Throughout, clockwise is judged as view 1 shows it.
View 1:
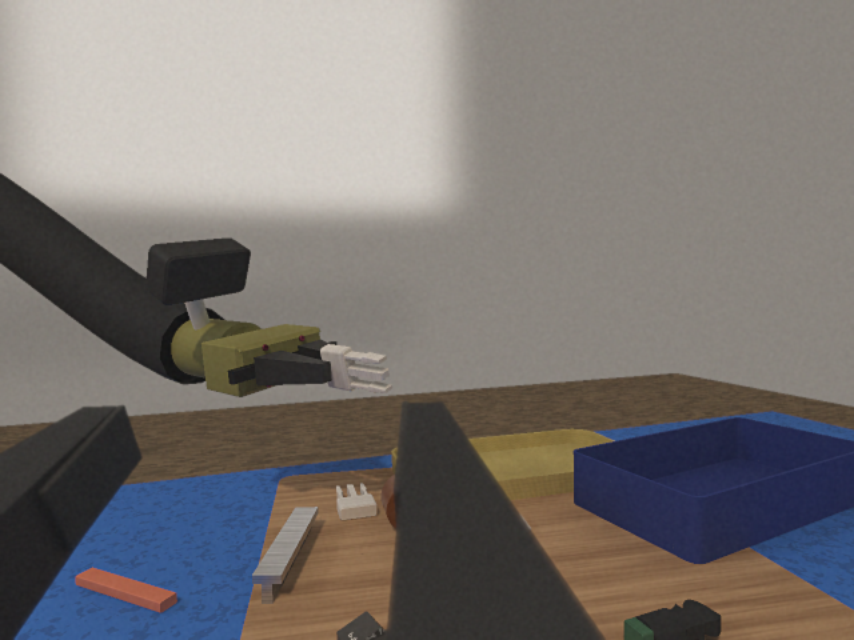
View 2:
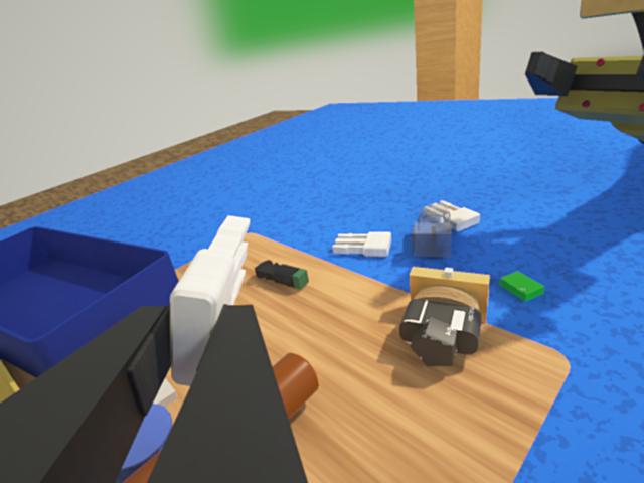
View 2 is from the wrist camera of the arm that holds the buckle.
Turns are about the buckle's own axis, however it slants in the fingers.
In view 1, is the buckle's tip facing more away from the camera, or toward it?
toward
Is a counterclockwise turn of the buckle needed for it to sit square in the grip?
no
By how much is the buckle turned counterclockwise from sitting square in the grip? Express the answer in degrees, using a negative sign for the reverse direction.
11
